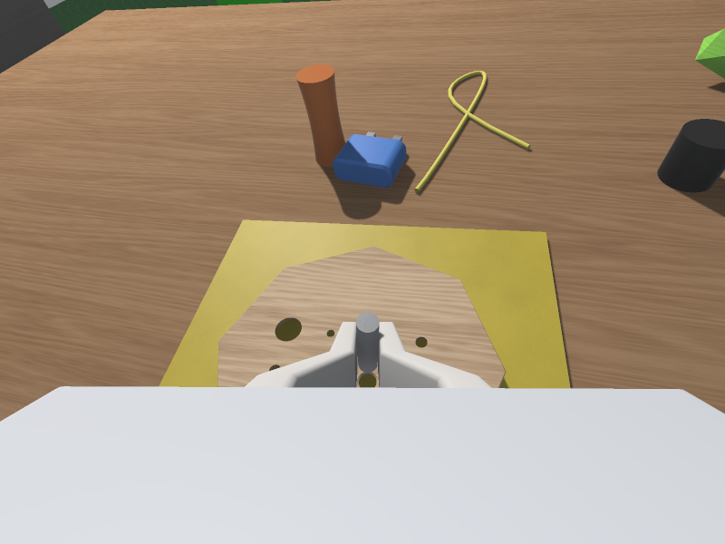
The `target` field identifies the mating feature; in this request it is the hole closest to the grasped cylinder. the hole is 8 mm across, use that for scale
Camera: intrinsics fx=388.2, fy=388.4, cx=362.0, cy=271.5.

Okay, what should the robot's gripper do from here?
Swing the grasped cylinder's top 5° left and 3° to the far side, pivoting on its leading end. Move the grasped cylinder 2 mm left and 3 mm to the far side. Then guide it straight in.
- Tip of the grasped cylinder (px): [367, 363]
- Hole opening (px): [367, 381]
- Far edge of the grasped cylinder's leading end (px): [365, 354]
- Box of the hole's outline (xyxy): [358, 372, 376, 390]
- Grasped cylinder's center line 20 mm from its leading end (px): [367, 339]
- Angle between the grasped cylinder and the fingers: 47°
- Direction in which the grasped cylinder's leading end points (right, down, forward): [0.01, 0.60, 0.80]
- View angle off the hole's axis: 24°
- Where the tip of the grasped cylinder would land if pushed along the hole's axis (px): [373, 387]
